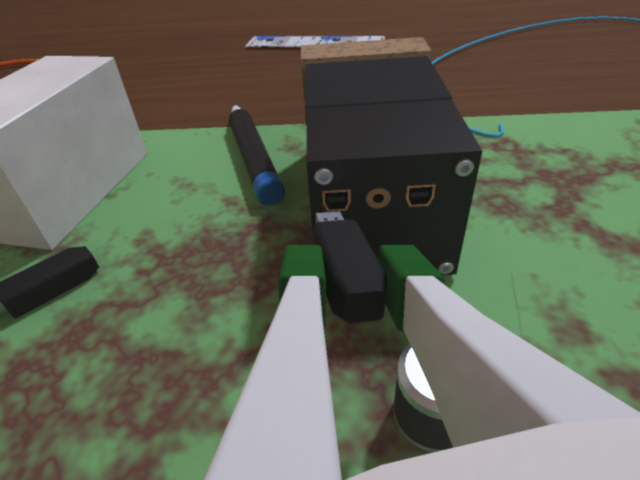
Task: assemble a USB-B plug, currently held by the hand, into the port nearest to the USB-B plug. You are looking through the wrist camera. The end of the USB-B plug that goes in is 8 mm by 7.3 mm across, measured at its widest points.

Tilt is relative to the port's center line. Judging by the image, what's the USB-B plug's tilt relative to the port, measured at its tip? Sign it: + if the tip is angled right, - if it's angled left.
-9°
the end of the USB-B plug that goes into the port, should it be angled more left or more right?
right
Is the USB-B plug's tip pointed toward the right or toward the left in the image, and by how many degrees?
Toward the left, 9°
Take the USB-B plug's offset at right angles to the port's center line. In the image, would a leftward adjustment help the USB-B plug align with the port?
No
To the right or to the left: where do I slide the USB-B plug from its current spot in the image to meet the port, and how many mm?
To the right, 3.6 mm
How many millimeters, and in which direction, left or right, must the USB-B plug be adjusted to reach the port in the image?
3.6 mm, right
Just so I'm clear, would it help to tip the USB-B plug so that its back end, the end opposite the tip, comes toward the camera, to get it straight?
No
